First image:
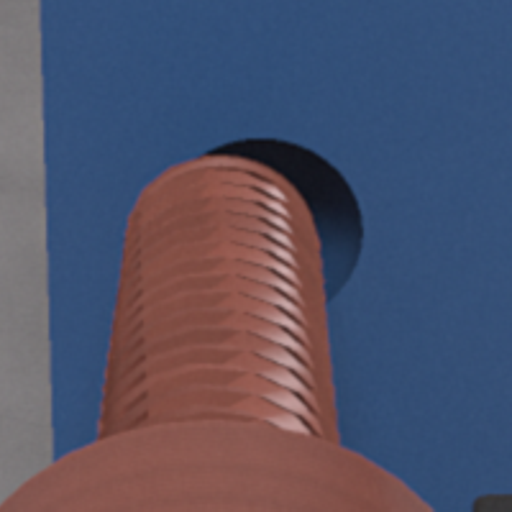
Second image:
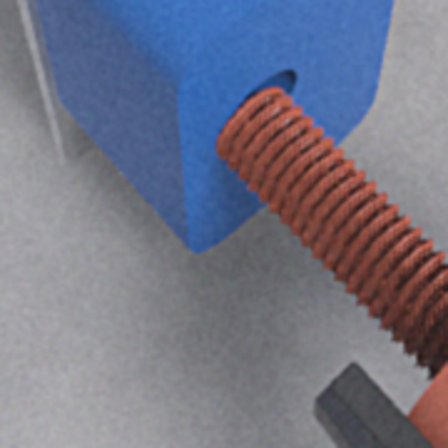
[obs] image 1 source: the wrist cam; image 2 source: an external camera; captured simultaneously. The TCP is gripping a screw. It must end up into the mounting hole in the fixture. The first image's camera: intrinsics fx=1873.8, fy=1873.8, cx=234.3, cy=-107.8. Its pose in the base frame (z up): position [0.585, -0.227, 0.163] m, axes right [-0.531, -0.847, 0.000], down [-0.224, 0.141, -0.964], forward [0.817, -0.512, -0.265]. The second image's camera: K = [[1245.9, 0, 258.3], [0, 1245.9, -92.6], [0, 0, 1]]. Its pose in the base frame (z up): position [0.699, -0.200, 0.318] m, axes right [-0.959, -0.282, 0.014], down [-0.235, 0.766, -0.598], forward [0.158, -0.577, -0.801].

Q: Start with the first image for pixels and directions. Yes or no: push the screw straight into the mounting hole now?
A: No. Shift the screw 4.0 mm right and 0.9 mm to the near side. Then push it straight in.
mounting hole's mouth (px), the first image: (260, 233)
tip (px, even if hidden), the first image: (221, 242)
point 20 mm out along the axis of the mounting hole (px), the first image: (263, 330)
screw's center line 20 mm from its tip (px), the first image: (219, 340)
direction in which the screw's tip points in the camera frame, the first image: [0.00, -0.27, 0.96]
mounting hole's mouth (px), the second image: (261, 106)
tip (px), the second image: (247, 119)
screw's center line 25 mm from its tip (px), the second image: (328, 203)
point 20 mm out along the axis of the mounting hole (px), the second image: (325, 171)
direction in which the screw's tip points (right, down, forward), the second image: [-0.66, -0.61, 0.44]
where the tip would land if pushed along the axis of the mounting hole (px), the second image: (247, 119)
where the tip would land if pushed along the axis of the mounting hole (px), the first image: (221, 241)
